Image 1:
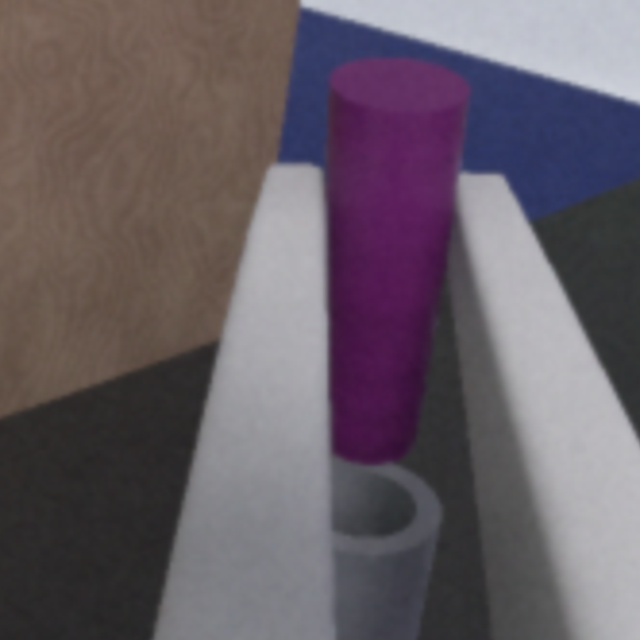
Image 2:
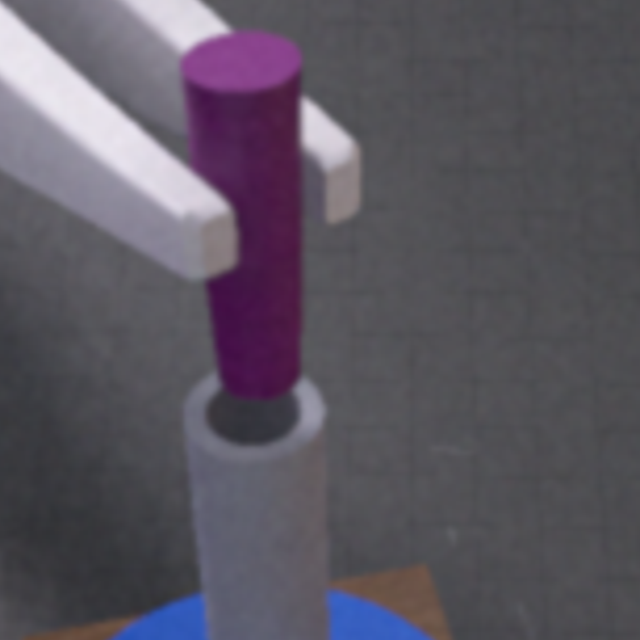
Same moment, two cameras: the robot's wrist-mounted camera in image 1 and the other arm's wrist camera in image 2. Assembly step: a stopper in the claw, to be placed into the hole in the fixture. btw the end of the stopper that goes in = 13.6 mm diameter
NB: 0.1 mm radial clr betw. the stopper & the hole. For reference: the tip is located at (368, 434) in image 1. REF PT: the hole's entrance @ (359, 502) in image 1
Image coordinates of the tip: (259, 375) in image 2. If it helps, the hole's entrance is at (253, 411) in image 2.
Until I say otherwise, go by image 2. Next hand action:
Swing the stopper's back end 6° closer to the camera, pivoting on its tip. Move the stopper 1.2 mm left and 1.9 mm farther from the camera. Then push it straight in.
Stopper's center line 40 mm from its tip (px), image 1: (396, 125)
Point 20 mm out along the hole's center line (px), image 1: (381, 359)
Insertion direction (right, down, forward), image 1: [-0.12, 0.94, 0.32]
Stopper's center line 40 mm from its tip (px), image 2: (243, 98)
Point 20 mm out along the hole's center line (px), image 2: (245, 298)
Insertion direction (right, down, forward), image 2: [0.02, 0.58, 0.82]
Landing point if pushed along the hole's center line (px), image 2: (262, 420)
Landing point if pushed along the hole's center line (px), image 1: (359, 491)
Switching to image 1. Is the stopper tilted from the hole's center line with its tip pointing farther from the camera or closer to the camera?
Farther
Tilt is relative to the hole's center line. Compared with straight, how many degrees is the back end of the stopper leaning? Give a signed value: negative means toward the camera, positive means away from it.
-5°
